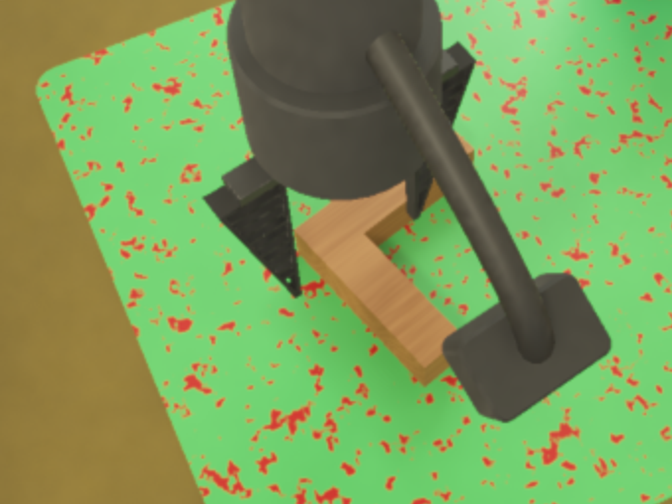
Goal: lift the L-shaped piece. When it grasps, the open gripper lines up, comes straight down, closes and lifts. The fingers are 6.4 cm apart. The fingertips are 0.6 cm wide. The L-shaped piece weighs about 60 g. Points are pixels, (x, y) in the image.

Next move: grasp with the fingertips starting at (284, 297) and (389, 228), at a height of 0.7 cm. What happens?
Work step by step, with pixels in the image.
Way in: a finger hits the L-shaped piece at (395, 209).
Answer: A finger hits the L-shaped piece on the way in.
